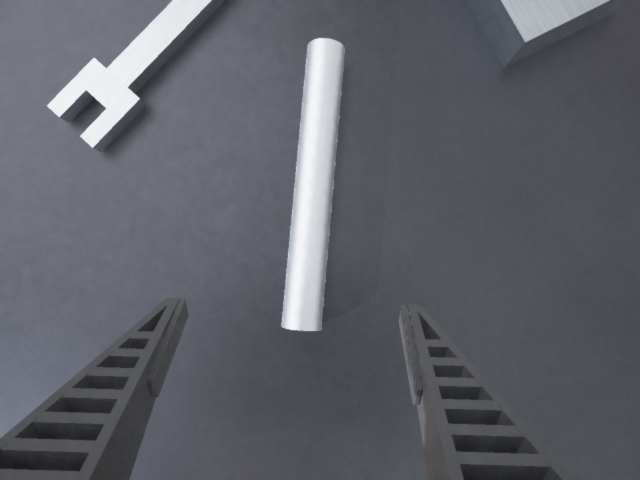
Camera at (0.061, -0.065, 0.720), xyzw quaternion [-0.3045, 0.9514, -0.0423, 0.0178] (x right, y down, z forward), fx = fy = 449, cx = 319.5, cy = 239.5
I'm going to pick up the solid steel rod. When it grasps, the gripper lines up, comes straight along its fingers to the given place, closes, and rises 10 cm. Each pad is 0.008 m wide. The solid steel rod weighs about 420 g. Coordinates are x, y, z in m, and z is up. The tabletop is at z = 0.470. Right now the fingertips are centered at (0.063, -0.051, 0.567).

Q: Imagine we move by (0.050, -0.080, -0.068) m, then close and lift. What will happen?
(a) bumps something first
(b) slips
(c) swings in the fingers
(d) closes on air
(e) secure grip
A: d
